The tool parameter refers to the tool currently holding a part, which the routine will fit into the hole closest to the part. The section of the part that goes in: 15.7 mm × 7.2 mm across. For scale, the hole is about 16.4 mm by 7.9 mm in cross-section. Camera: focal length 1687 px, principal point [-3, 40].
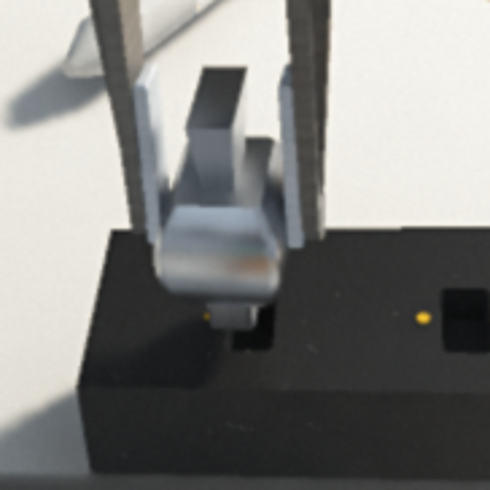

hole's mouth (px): [251, 318]
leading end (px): [238, 300]
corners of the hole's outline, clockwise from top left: [231, 287], [278, 287], [272, 351], [224, 350]
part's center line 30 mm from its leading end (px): [222, 149]
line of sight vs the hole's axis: 50 degrees
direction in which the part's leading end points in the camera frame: [0.15, 0.86, 0.49]
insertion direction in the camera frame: [0.15, 0.86, 0.49]
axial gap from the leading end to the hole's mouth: 4 mm
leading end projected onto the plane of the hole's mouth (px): [240, 320]
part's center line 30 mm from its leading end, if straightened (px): [222, 149]
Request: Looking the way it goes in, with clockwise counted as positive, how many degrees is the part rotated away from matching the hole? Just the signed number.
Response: +4
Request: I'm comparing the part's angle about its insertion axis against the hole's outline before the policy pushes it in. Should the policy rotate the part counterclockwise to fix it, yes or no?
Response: Yes.
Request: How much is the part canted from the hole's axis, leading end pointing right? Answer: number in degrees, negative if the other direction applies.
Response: 0
